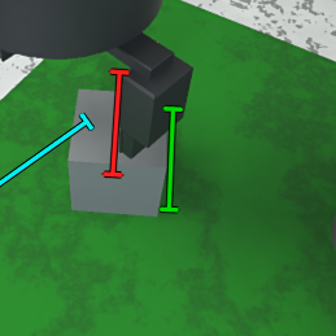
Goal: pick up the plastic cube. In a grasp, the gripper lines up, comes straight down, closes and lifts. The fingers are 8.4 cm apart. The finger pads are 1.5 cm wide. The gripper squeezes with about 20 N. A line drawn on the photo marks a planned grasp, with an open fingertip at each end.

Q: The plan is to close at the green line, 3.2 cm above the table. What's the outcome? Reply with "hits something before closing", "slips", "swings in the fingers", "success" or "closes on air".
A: success
